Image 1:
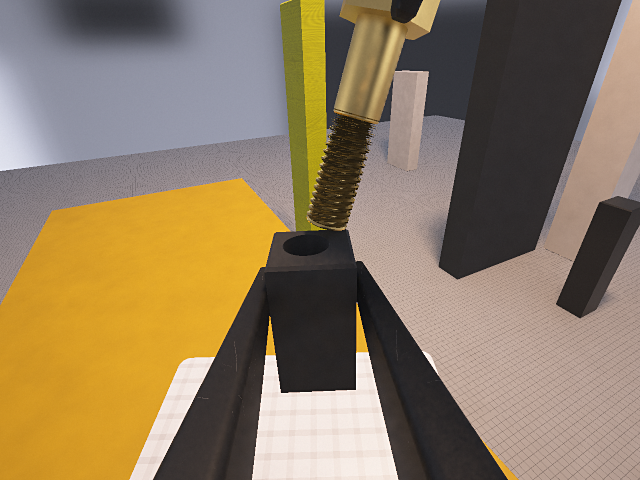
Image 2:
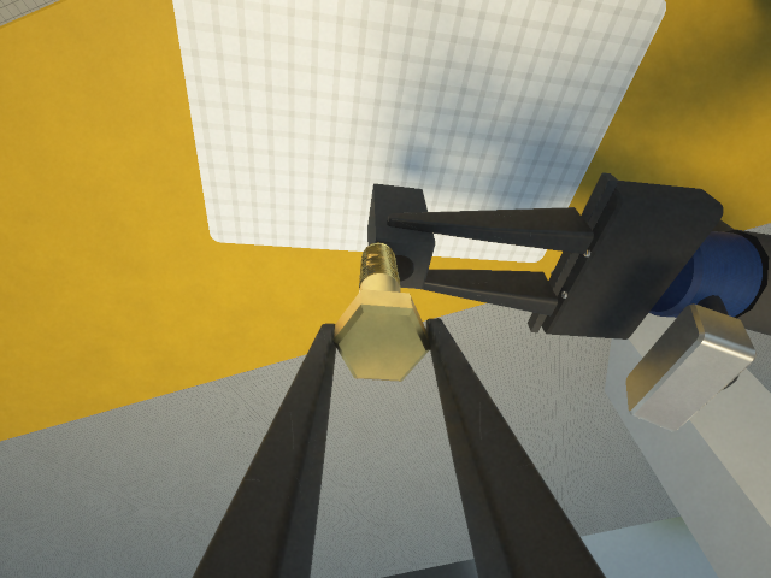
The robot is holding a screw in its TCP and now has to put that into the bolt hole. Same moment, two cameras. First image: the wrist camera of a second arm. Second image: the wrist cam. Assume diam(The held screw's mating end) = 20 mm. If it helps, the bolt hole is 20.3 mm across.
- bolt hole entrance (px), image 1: (306, 244)
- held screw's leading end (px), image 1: (326, 222)
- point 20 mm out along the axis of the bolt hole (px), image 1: (303, 200)
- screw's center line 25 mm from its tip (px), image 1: (340, 170)
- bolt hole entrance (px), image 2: (397, 268)
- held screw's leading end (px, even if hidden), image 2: (378, 258)
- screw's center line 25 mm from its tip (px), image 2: (379, 274)
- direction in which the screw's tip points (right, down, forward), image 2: [-0.03, -0.41, 0.91]
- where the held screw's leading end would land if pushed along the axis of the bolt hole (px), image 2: (378, 254)
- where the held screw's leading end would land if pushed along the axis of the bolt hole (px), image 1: (326, 230)

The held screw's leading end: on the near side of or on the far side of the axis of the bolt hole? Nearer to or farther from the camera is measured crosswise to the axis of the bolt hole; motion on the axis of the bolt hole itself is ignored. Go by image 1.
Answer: far side

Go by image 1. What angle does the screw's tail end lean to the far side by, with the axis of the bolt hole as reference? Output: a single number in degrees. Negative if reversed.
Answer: 3

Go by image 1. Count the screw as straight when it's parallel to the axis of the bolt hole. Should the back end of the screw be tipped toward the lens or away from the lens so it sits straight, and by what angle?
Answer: Toward the lens, 3°

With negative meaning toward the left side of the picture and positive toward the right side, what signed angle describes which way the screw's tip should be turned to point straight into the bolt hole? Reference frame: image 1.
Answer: +17°

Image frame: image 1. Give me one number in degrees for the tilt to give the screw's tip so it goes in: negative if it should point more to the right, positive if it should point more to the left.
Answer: -17°
